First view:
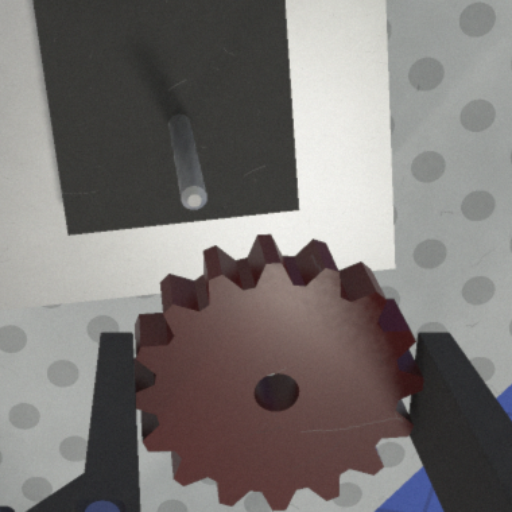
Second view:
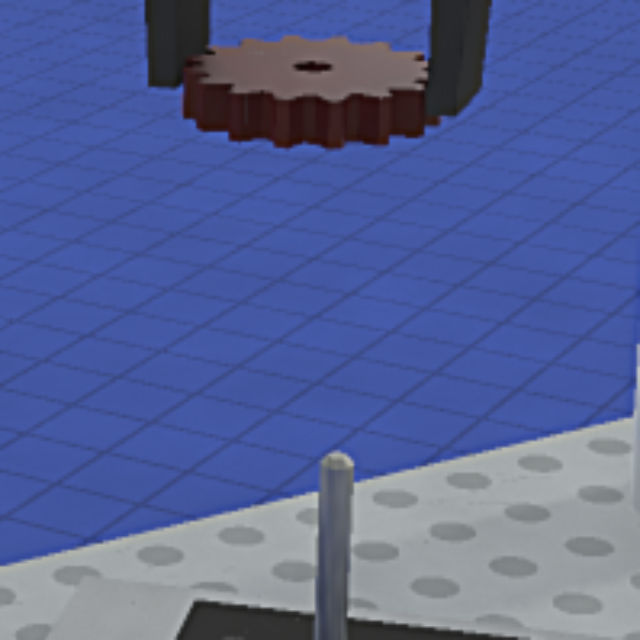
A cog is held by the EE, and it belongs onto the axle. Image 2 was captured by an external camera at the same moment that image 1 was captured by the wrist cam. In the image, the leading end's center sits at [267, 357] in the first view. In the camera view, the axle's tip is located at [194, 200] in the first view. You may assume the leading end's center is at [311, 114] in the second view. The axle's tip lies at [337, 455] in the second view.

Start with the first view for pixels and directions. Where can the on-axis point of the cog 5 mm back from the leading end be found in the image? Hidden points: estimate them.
[272, 375]

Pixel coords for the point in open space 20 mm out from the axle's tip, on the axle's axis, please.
[202, 240]

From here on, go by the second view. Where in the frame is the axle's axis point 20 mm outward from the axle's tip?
[341, 362]

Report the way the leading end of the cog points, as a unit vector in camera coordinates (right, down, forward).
[0.01, 0.94, 0.33]

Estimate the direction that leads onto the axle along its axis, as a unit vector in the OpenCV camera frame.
[0.01, 0.94, 0.33]

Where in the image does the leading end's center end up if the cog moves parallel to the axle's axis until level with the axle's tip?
[299, 462]

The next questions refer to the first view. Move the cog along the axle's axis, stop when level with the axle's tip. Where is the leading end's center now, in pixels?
[219, 178]

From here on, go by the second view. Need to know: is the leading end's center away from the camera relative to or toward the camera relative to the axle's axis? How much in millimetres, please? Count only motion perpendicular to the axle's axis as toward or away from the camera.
toward, 4.4 mm

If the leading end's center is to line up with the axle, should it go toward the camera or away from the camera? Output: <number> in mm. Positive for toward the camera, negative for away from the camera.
-4.4

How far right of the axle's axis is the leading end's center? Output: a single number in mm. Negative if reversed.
-7.6

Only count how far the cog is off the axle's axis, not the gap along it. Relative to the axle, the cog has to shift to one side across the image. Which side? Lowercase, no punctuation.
right
